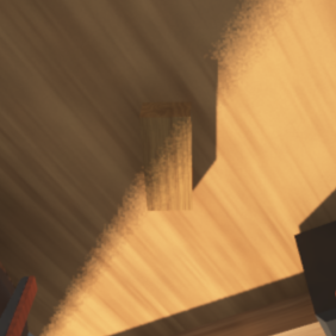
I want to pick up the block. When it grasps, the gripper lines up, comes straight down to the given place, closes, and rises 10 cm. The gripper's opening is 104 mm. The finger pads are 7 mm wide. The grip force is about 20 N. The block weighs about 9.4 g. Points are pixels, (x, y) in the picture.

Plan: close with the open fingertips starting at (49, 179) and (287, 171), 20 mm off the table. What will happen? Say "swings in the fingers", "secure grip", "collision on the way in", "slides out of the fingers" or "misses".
misses
